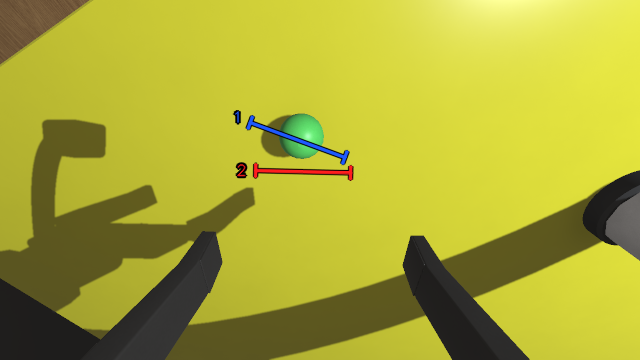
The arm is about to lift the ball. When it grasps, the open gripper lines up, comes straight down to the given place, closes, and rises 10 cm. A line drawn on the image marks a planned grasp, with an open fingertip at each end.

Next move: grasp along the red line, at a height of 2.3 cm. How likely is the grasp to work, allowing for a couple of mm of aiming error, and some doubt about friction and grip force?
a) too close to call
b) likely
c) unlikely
c
